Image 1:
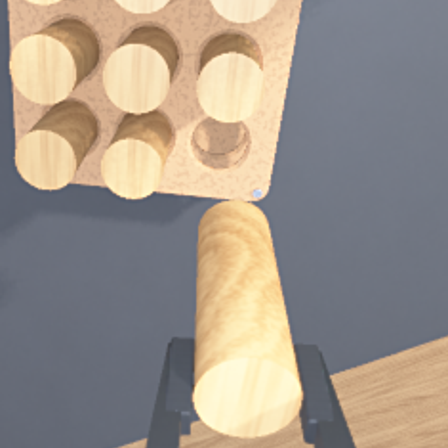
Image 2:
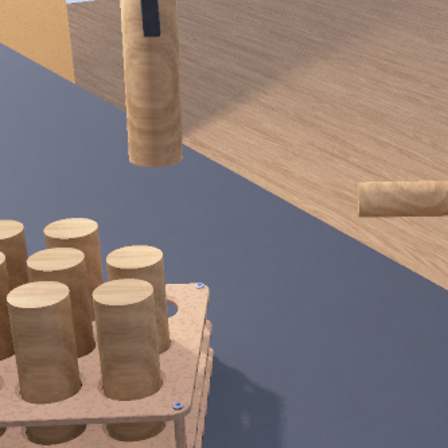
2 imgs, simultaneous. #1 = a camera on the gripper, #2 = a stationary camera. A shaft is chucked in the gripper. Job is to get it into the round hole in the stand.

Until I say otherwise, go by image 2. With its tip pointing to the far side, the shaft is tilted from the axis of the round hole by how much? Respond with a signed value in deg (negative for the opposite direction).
-1
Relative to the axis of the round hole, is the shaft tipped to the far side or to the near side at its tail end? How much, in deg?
1° to the far side
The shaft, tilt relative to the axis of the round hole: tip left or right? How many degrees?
2° left
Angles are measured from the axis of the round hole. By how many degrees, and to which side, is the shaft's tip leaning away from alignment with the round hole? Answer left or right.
2 degrees, left
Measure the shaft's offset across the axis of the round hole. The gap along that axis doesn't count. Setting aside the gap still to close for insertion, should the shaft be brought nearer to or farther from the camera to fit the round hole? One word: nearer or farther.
nearer
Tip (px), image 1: (233, 232)
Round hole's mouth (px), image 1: (218, 143)
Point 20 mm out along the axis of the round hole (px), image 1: (218, 156)
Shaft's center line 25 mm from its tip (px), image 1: (236, 266)
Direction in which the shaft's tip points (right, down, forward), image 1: [0.06, -0.52, 0.85]
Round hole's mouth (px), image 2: (151, 307)
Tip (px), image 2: (156, 158)
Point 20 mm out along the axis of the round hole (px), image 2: (148, 274)
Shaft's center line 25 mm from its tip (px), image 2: (153, 112)
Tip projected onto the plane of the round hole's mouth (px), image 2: (167, 301)
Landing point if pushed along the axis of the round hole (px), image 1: (229, 159)
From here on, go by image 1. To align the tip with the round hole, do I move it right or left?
Left
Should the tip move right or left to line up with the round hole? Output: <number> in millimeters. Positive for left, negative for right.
5.0
